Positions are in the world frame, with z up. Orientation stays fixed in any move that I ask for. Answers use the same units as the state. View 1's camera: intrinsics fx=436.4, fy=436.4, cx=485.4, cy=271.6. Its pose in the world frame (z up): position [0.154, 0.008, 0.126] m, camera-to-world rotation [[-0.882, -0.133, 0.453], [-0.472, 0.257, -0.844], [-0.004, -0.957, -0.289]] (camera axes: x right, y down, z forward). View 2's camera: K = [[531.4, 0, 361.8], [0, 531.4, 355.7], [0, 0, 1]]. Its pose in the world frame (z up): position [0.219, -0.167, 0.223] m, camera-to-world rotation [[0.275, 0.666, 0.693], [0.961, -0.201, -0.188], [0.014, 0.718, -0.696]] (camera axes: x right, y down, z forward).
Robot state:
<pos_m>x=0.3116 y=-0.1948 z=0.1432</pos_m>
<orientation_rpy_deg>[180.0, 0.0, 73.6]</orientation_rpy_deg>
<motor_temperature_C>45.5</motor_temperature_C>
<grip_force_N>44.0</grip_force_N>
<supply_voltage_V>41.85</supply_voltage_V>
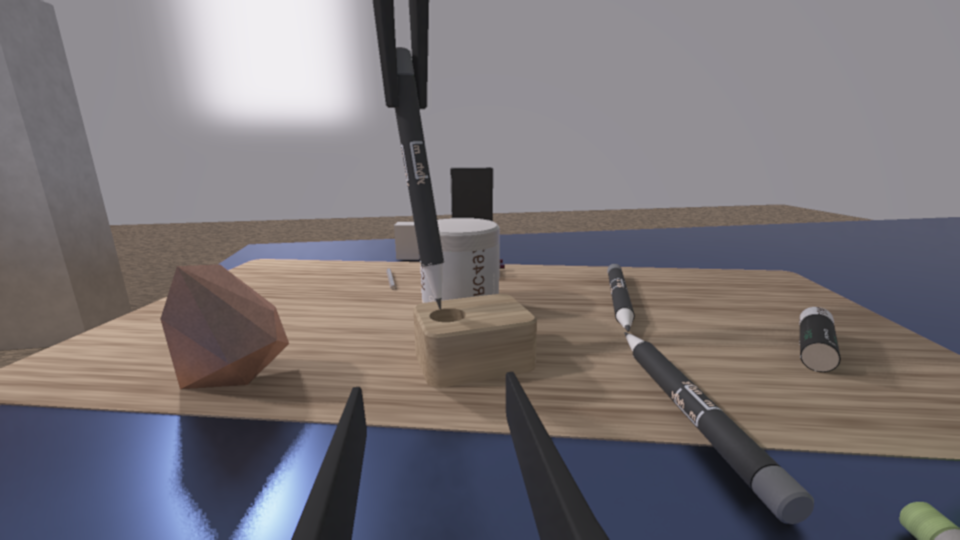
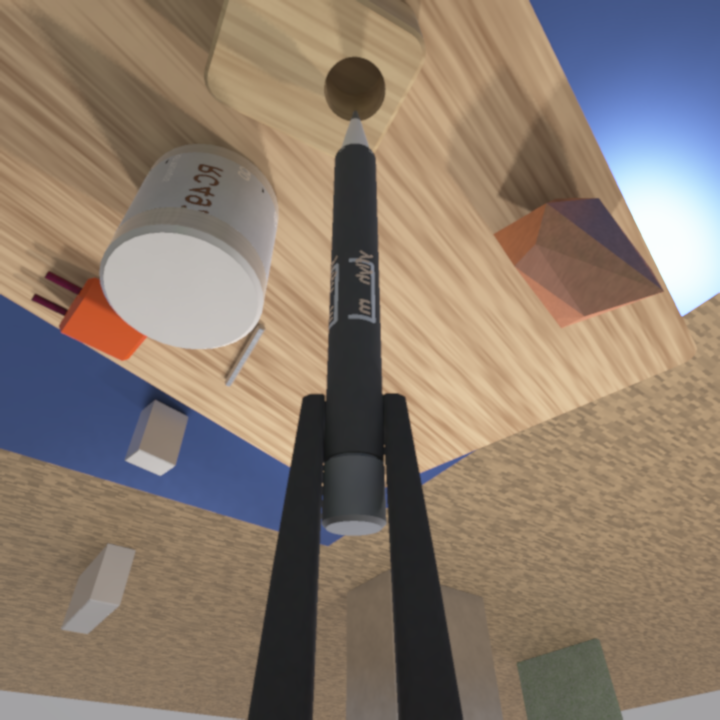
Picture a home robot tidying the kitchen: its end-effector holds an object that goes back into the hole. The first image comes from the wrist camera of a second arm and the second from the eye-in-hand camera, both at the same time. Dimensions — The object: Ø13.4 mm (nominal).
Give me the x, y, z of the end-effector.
x=0.3116 y=-0.1948 z=0.1432
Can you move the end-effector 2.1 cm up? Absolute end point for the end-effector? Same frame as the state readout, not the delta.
x=0.3116 y=-0.1948 z=0.1642
